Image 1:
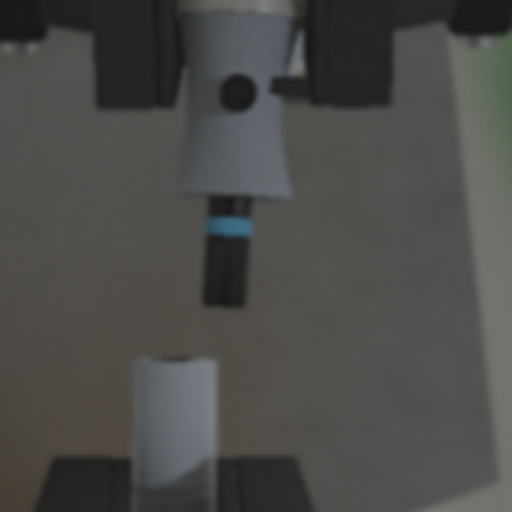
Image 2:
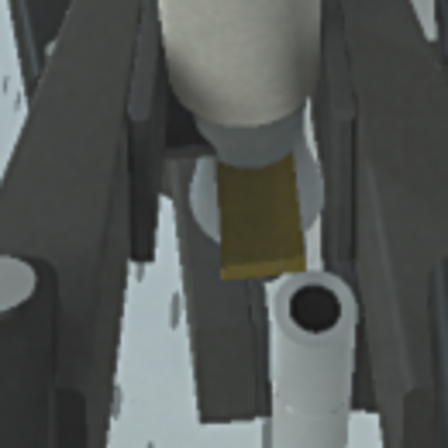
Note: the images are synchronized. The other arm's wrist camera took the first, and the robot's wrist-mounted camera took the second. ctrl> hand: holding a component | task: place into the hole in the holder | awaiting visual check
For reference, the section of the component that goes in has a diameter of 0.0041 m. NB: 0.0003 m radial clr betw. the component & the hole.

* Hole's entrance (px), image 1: [174, 360]
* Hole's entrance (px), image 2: [314, 308]
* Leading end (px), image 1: [223, 307]
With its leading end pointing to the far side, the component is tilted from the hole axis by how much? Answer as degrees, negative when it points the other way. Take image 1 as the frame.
1
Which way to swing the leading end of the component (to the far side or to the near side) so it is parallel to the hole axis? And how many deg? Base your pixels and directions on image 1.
Near side, 1°
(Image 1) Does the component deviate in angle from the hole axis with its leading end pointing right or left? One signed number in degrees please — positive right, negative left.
-3
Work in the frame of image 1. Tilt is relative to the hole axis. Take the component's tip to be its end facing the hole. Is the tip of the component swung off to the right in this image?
No.
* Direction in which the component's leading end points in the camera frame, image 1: [-0.06, 1.00, -0.07]
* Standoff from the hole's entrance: 4.8 mm
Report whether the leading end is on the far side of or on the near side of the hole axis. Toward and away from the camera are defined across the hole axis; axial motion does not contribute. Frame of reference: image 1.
Near side
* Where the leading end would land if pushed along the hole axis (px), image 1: [223, 361]
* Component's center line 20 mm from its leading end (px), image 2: [249, 112]
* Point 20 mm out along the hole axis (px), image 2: [320, 168]
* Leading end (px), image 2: [264, 263]
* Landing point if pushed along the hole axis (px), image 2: [263, 294]
